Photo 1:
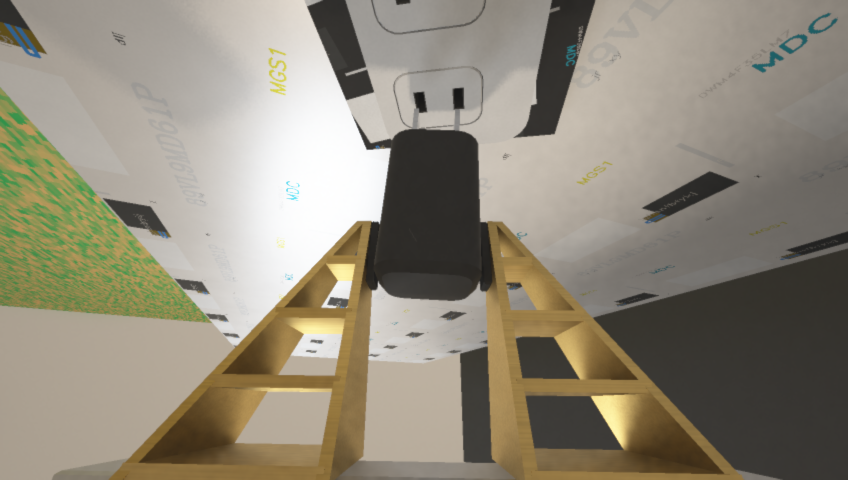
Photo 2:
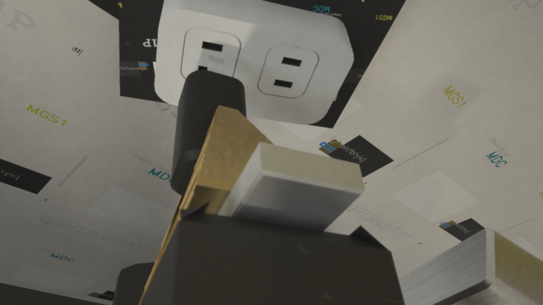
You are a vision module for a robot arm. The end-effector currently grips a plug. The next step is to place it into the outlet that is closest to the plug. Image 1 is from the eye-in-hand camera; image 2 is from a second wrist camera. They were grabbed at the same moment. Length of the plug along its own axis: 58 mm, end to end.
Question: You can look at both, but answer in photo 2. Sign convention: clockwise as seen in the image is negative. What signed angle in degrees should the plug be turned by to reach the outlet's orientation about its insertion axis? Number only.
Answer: 7
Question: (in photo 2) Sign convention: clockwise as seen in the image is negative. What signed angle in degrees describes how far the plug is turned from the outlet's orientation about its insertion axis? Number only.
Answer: -7
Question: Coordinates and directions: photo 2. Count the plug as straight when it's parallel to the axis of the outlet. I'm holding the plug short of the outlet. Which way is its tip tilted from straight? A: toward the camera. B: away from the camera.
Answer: B
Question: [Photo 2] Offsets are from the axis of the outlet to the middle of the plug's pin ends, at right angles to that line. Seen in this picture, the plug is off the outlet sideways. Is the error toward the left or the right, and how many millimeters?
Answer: Toward the right, 1.0 mm
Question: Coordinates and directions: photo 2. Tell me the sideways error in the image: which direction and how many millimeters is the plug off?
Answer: Right, 1.0 mm
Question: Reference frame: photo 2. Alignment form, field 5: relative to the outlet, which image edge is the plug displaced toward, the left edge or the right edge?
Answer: Right edge
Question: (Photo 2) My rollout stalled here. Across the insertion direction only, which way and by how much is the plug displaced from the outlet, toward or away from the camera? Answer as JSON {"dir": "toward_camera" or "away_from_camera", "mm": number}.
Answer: {"dir": "toward_camera", "mm": 0.7}
